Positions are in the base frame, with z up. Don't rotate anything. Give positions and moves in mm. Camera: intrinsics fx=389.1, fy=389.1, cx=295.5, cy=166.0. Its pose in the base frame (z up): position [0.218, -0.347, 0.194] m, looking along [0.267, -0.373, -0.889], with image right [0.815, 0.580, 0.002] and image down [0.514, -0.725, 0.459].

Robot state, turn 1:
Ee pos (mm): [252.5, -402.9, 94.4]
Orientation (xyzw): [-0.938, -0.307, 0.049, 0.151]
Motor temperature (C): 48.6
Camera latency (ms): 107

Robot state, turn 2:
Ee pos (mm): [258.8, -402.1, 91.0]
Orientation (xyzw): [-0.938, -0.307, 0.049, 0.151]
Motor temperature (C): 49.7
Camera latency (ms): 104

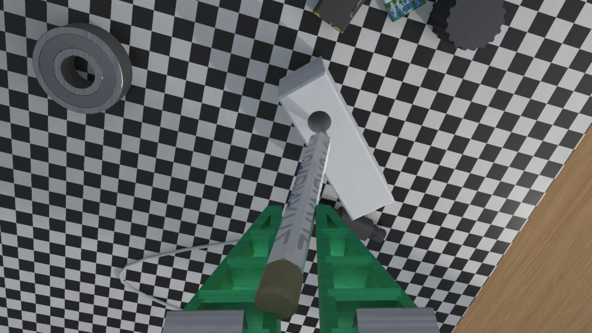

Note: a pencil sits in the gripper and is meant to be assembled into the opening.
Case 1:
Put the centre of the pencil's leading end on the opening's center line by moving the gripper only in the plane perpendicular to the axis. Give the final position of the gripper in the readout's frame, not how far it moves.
[255.0, -400.6, 91.0]
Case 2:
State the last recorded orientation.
[-0.938, -0.307, 0.049, 0.151]
